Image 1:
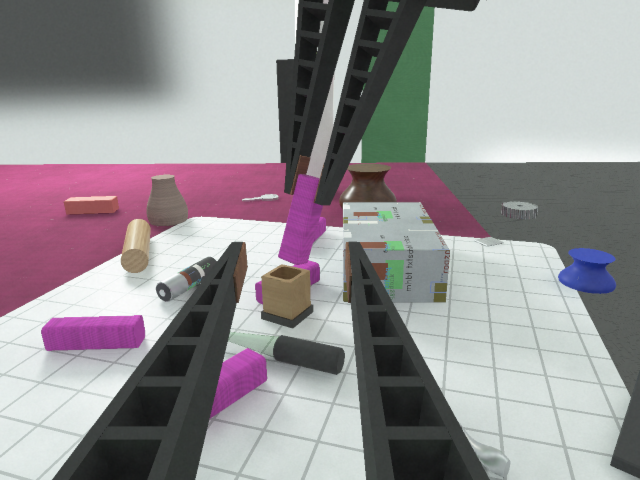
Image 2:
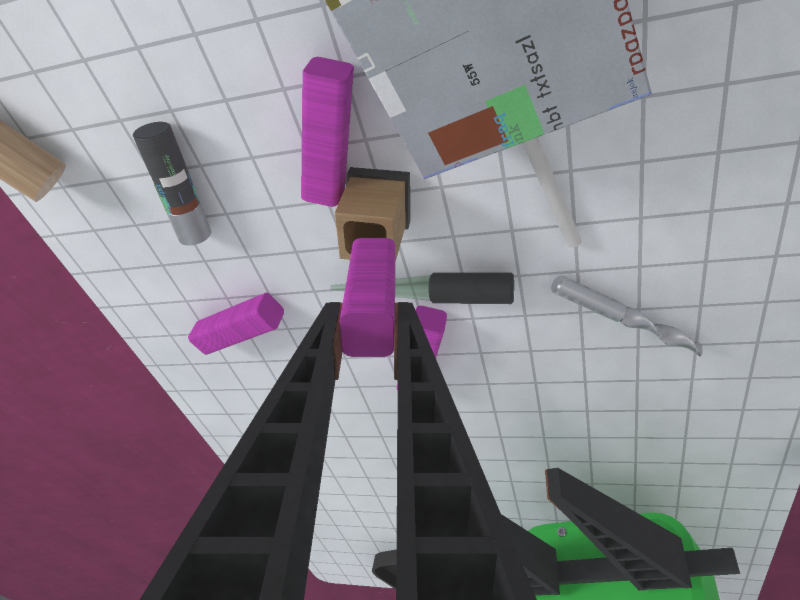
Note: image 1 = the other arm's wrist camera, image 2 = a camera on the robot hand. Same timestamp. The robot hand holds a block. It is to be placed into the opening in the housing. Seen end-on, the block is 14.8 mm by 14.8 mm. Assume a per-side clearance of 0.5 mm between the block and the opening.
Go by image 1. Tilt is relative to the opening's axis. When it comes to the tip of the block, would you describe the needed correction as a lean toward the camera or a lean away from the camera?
Away
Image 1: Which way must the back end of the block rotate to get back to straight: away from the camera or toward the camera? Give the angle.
Toward the camera, 6.3°
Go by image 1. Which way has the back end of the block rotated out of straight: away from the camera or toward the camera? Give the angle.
Away from the camera, 6.3°
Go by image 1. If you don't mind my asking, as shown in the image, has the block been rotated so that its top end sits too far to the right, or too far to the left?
Its top end sits 16.4° too far to the right.
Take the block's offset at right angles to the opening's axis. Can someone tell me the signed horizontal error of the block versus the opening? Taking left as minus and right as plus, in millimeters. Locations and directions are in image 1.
+4.4 mm
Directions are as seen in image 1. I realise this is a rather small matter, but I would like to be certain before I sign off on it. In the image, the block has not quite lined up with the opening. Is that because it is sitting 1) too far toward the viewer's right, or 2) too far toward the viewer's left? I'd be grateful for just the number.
1
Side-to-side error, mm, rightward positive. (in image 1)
4.4 mm
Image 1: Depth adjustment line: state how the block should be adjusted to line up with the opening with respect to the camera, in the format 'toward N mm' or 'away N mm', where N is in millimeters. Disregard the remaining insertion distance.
away 2.8 mm
